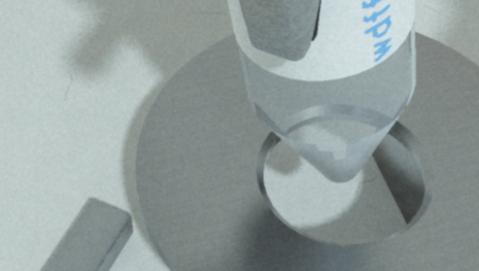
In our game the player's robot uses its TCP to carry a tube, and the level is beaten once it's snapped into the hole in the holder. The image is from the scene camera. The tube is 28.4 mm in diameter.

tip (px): (340, 167)
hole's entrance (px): (344, 171)
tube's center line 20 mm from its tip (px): (332, 99)
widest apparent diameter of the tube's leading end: 38 px
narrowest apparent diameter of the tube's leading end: 30 px
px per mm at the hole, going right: 5.3
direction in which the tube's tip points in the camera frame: [0.20, 0.62, 0.76]
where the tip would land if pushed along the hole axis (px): (339, 173)
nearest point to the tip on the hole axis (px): (345, 165)
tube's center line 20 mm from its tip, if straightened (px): (351, 99)
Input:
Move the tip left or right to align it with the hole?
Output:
right
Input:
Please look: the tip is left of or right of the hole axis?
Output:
left
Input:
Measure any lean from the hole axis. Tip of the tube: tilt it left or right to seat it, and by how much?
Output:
Left by 9°
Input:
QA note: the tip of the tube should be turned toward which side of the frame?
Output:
Left
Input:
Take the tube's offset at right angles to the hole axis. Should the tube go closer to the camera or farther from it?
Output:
Farther
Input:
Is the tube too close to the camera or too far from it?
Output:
Too close
